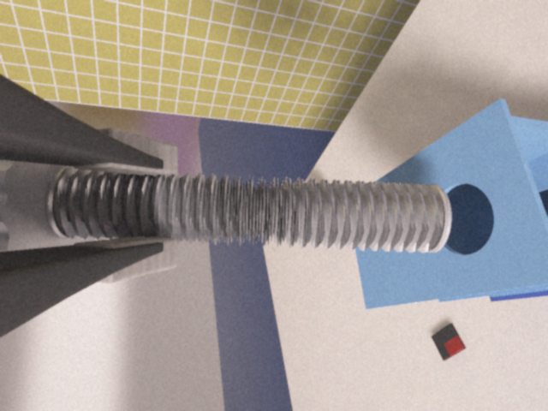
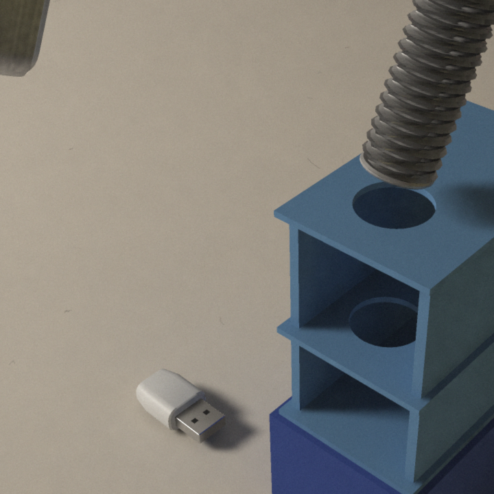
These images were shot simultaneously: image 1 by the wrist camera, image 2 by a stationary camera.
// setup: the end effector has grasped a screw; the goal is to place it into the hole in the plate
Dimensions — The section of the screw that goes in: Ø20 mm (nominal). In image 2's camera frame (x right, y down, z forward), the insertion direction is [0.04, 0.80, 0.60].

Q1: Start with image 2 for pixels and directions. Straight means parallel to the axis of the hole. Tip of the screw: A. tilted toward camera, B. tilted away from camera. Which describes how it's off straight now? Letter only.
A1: A
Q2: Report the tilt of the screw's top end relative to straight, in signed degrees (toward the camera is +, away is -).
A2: -10°
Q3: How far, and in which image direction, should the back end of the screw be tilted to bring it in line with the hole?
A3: 15° to the left
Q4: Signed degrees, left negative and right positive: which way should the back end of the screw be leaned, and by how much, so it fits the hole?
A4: -15°
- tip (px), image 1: (434, 218)
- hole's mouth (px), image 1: (460, 218)
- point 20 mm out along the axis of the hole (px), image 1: (405, 218)
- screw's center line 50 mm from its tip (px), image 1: (257, 210)
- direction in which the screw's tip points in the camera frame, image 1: [1.00, 0.04, 0.05]
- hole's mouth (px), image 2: (394, 204)
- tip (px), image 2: (396, 171)
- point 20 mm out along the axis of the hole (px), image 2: (398, 135)
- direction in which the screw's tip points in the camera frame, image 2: [-0.25, 0.84, 0.49]
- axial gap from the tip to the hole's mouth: 10 mm
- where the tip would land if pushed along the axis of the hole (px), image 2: (394, 204)
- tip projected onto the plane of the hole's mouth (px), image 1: (460, 218)
